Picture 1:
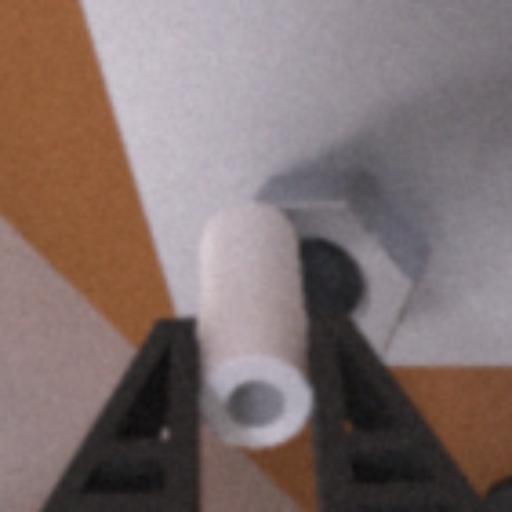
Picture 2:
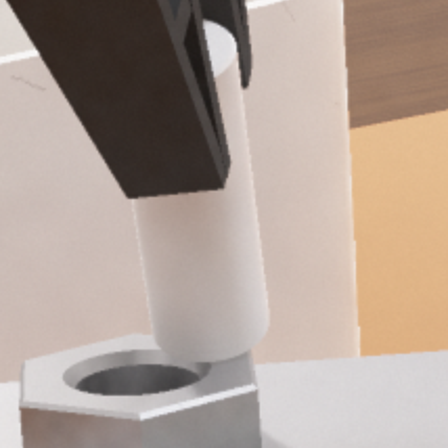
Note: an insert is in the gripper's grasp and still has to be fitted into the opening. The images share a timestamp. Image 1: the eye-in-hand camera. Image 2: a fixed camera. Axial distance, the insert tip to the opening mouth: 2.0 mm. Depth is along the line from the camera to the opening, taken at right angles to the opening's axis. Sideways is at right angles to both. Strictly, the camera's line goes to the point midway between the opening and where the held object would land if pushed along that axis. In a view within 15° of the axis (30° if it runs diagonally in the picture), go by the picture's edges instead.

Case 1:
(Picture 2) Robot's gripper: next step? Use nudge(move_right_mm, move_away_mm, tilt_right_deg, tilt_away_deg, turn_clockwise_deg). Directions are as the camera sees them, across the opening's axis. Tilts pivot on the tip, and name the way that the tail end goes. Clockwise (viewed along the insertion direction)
nudge(-6.5, -5.5, 4, 21, 0)
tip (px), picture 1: (249, 243)
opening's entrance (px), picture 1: (315, 285)
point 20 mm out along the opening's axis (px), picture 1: (251, 393)
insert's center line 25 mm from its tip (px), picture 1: (254, 382)
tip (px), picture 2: (210, 324)
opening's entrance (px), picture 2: (136, 372)
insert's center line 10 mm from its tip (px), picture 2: (197, 231)
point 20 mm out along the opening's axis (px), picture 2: (120, 141)
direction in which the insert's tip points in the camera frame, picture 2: [0.14, 0.75, 0.65]
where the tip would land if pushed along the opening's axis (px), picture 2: (212, 347)
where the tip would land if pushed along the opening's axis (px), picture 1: (256, 234)
